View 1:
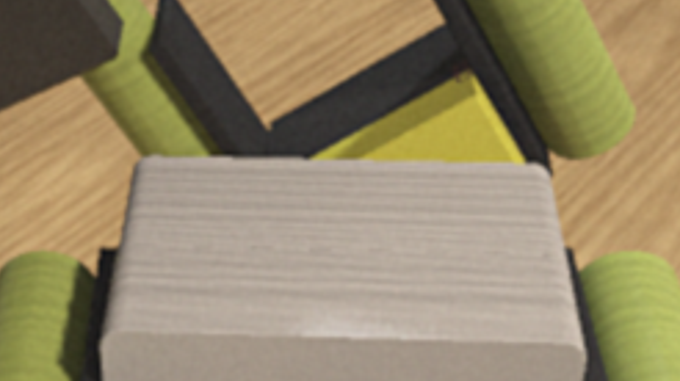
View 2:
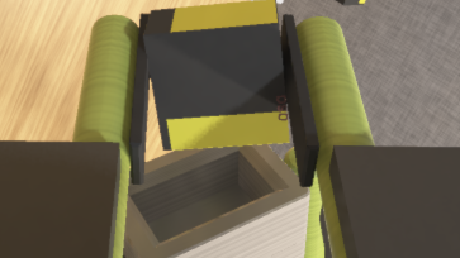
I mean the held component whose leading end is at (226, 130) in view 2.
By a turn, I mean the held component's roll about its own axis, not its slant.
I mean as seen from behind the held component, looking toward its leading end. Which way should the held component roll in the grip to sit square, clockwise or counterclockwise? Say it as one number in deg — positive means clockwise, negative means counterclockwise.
-4
